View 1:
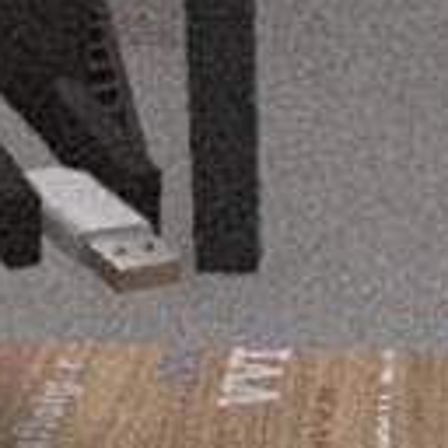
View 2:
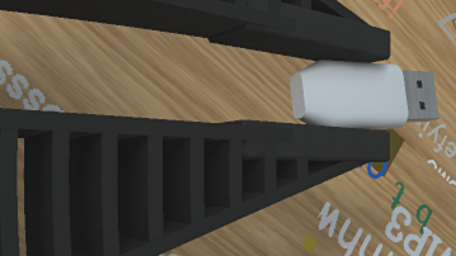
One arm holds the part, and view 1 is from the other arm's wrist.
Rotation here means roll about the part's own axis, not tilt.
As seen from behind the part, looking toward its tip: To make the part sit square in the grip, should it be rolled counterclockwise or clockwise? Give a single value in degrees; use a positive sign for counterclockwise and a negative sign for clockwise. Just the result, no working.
-6
